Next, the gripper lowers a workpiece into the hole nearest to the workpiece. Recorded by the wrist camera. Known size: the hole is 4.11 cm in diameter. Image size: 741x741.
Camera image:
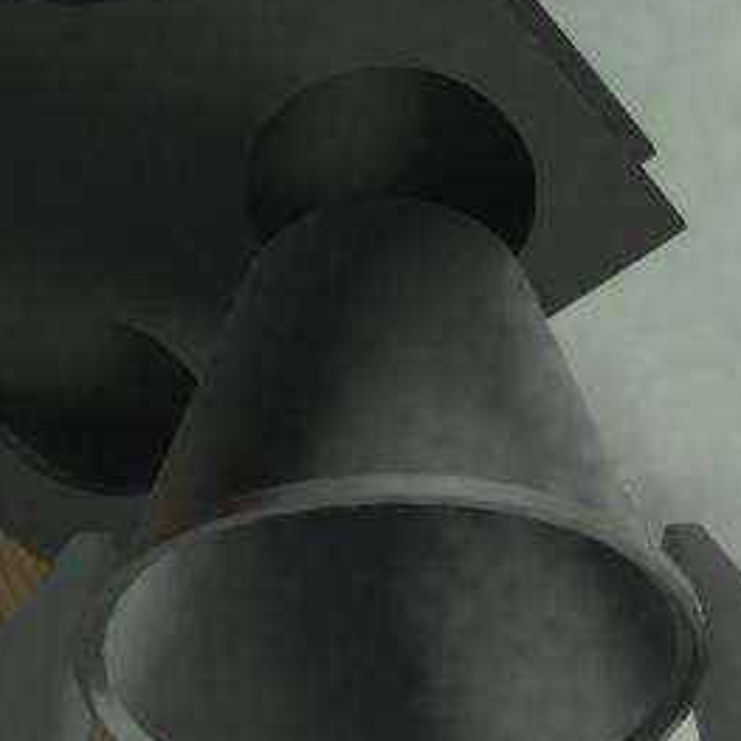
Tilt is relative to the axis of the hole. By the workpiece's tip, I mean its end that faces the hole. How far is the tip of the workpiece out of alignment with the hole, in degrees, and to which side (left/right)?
2.2 degrees, left
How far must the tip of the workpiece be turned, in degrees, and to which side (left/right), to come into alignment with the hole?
2.2 degrees, right
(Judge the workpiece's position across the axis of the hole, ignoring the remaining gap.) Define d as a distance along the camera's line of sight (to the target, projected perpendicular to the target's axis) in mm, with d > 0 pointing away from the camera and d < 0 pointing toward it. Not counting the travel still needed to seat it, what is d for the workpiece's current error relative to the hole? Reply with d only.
9.4
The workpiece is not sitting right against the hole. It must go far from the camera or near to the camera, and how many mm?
Near to the camera, by 9.4 mm.
